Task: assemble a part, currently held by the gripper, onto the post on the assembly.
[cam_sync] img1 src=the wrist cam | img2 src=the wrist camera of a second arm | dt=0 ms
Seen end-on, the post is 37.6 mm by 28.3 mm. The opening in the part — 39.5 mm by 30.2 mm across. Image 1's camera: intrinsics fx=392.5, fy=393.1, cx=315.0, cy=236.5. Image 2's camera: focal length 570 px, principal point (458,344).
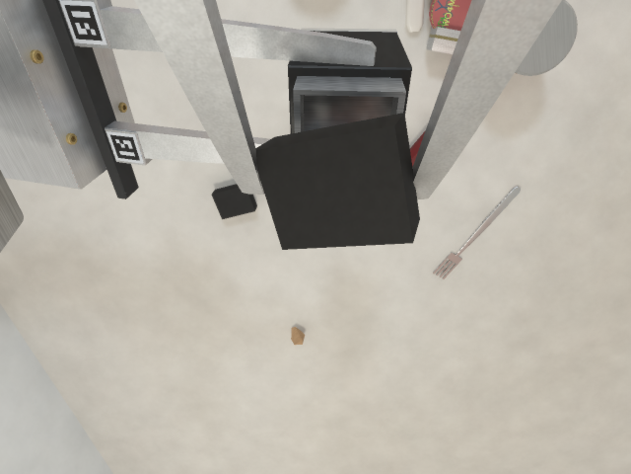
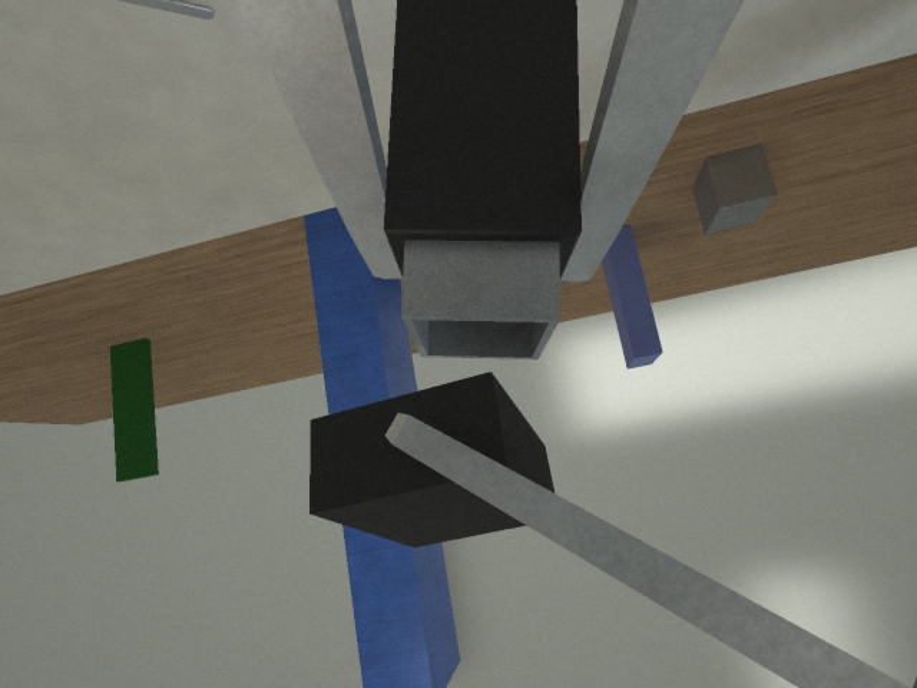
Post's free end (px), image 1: (347,131)
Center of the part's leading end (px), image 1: (346,176)
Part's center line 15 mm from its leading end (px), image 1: (332,194)
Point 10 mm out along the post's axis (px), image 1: (347,143)
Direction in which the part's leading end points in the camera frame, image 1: [0.34, -0.47, 0.82]
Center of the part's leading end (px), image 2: (441,433)
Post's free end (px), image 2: (479,341)
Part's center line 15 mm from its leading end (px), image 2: (450,507)
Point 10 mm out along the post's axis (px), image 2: (478,388)
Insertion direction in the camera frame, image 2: [0.03, -0.98, 0.21]
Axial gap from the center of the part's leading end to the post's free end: 19.3 mm
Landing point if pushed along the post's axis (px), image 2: (445,340)
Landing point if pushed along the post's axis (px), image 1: (346,149)
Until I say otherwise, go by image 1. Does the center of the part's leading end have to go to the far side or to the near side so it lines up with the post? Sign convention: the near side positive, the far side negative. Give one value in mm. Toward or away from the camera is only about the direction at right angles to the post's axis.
7.3
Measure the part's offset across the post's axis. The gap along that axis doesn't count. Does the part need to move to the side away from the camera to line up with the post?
No
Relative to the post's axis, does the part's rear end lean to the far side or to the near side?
Near side
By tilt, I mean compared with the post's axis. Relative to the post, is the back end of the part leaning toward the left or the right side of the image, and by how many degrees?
Toward the left side, 16 degrees
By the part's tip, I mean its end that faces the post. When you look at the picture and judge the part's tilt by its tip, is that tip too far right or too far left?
The tip is too far right.
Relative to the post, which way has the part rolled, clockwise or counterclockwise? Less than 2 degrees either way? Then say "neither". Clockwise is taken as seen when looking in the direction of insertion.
Counterclockwise
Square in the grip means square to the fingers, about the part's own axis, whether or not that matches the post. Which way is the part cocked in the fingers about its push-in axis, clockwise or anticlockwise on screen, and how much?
anticlockwise, 15°
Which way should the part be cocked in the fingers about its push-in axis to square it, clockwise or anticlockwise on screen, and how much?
clockwise, 15°
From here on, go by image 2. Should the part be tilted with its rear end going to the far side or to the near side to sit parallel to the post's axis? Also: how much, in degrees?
Far side, 17 degrees
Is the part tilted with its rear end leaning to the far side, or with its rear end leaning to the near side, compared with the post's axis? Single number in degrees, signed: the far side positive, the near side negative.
-17
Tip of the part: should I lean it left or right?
Right.
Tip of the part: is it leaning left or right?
Left.
